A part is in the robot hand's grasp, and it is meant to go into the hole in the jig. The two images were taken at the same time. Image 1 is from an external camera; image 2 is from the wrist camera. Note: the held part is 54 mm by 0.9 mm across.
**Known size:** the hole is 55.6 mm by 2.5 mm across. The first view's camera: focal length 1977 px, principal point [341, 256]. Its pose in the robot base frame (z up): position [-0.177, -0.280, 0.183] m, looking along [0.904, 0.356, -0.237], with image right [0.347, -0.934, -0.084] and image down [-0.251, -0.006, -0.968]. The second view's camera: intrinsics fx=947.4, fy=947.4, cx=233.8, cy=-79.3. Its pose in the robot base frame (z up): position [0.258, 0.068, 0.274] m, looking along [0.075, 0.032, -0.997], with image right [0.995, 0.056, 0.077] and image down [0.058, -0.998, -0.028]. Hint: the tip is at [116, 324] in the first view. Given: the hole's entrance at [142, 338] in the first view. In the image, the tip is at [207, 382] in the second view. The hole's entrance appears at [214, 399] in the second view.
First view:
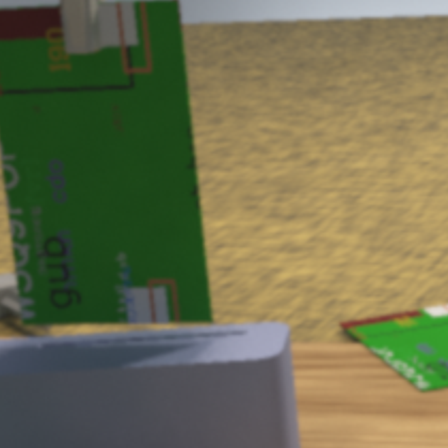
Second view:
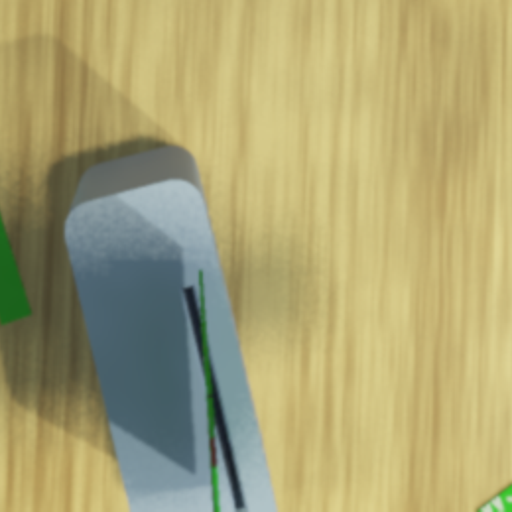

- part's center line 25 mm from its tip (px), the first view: [106, 233]
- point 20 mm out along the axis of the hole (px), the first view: [134, 266]
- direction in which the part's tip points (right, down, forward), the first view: [0.08, 0.96, 0.25]
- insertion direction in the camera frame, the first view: [0.08, 0.97, 0.24]
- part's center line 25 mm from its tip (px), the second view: [210, 437]
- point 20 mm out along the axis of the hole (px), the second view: [219, 441]
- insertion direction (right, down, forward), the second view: [-0.08, 0.03, 1.00]
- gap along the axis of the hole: 0.0047 m
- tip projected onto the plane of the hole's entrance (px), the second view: [206, 373]
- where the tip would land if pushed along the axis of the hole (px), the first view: [118, 340]
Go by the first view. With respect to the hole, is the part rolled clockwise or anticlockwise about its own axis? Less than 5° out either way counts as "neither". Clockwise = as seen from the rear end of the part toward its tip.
clockwise
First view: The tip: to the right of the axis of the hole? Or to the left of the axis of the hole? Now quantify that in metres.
0.0064 m left
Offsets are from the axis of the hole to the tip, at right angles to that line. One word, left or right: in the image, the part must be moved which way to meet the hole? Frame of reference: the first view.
right
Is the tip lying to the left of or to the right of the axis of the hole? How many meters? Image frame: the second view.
0.0012 m left
